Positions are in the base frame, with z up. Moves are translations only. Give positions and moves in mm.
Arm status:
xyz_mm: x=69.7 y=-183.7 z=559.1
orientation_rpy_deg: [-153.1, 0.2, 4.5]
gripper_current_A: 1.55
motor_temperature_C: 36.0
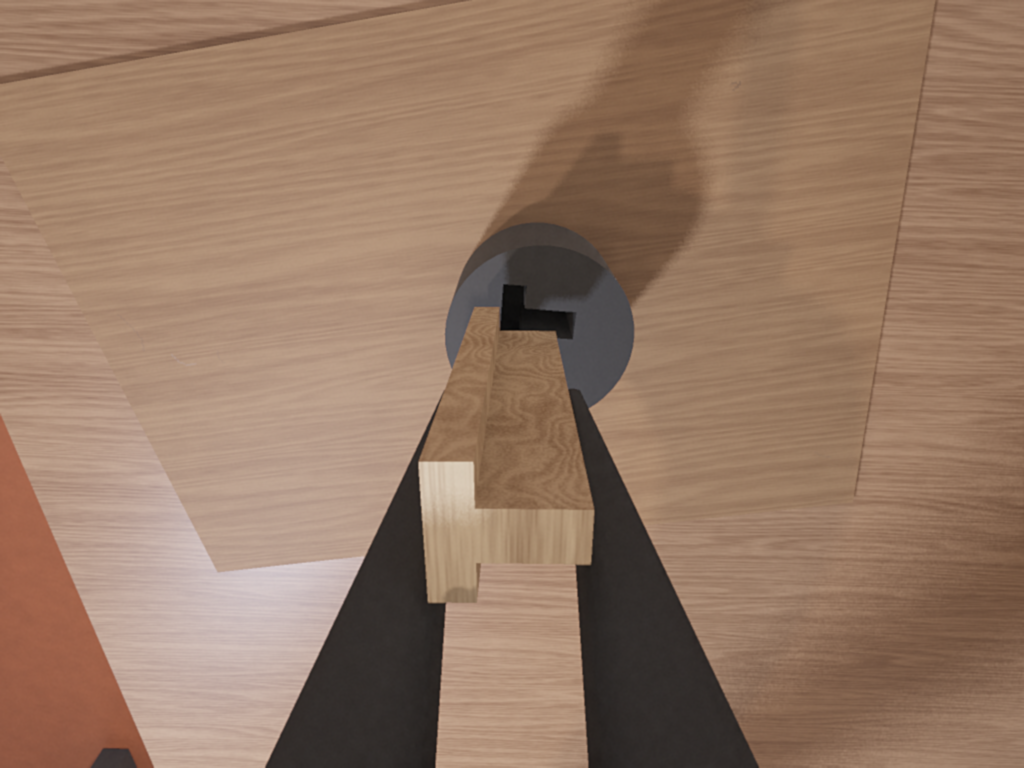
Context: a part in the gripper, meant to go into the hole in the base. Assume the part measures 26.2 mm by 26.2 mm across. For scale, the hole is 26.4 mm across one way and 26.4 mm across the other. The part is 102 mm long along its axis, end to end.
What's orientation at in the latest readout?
[-153.1, 0.2, 4.5]

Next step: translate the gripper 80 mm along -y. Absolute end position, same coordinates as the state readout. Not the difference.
x=69.7 y=-263.7 z=559.1
